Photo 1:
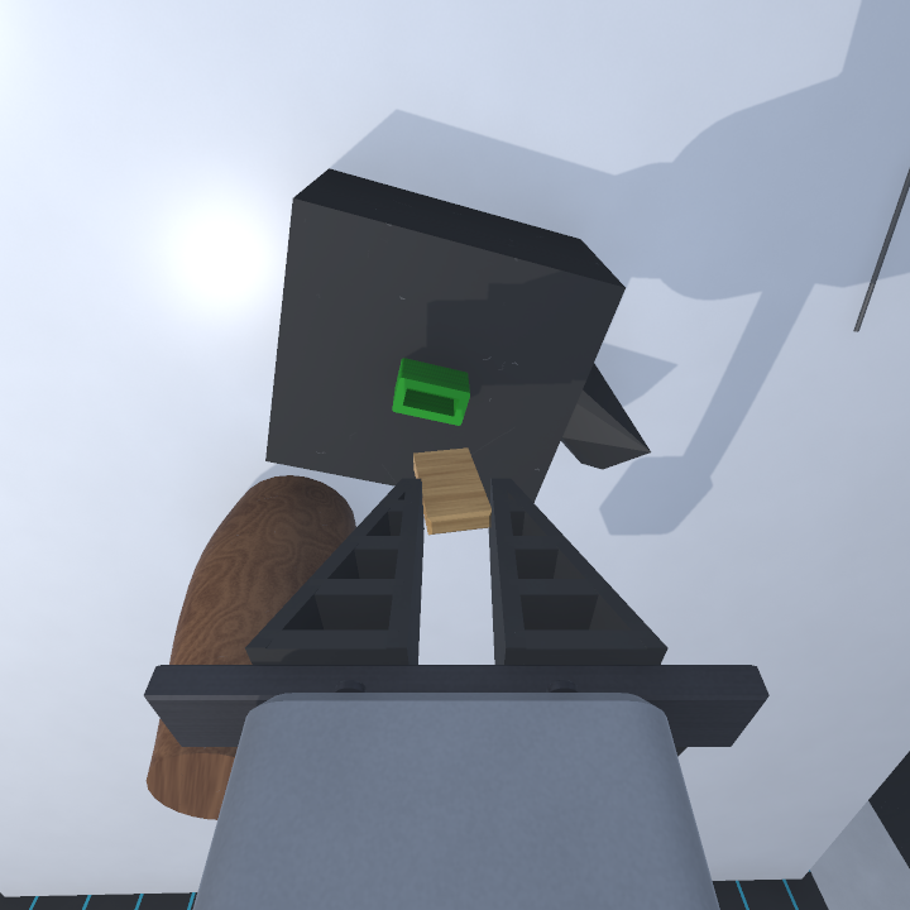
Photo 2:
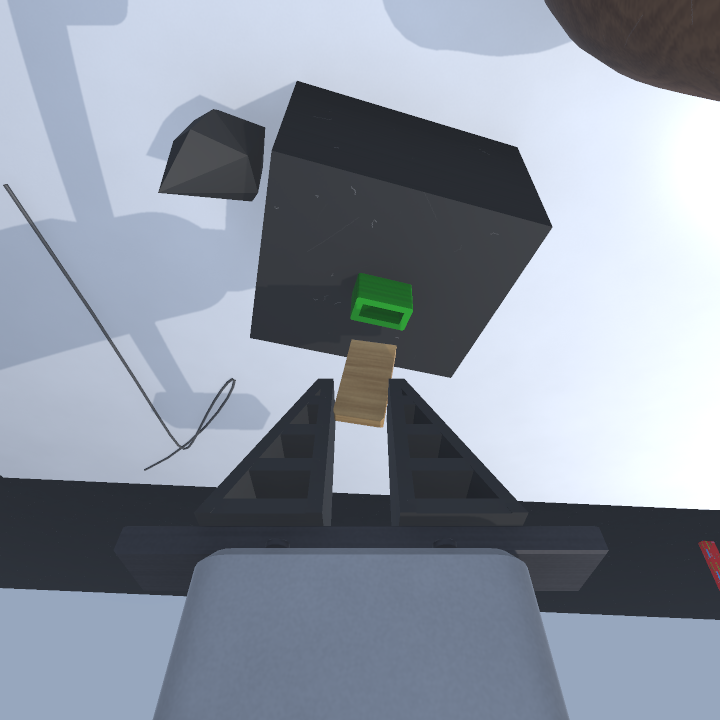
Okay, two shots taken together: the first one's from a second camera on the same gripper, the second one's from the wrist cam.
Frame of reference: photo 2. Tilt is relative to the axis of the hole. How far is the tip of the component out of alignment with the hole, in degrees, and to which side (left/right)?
8.5 degrees, right
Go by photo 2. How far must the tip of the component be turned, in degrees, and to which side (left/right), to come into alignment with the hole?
8.5 degrees, left
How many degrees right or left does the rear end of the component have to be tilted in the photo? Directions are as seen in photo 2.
8.5° right.
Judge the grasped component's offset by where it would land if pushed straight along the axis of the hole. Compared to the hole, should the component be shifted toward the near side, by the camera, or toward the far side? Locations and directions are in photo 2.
Toward the far side, 6 mm.
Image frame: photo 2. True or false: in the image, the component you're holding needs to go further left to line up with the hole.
False
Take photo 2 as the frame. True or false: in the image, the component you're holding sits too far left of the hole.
True
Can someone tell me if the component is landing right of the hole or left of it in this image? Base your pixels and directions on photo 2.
It's landing left of it.
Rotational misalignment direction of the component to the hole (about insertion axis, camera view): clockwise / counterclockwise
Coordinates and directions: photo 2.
counterclockwise
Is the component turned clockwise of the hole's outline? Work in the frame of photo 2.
No.
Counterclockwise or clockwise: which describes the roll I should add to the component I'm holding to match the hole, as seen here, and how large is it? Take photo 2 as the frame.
Clockwise, 15.0°.
